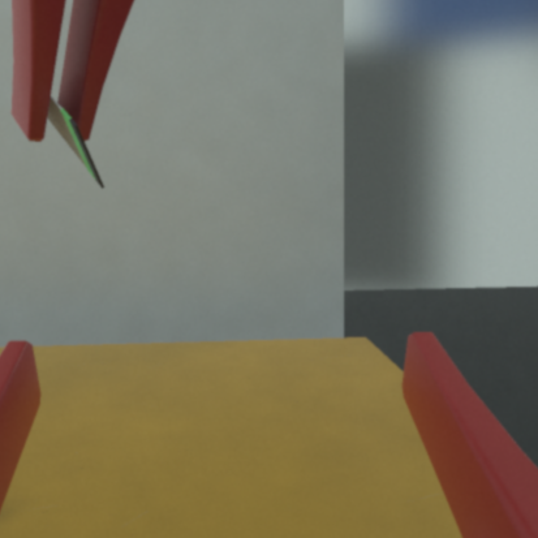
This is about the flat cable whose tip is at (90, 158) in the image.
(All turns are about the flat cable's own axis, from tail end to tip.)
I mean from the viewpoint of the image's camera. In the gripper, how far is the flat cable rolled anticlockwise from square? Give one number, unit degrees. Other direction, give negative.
+31
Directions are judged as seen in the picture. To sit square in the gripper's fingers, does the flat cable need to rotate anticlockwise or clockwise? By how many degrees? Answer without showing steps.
clockwise, 31 degrees
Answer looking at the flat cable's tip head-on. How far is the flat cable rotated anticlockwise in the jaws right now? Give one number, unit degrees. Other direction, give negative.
+31
